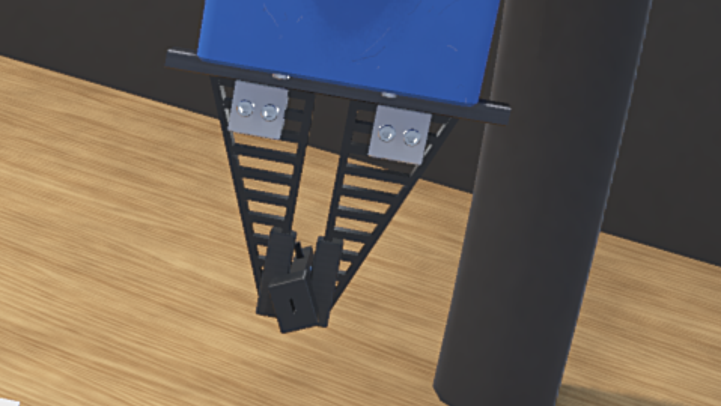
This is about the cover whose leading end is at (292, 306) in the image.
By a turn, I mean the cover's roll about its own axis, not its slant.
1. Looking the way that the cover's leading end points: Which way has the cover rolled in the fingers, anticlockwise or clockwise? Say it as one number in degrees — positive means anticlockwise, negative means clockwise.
-25.6
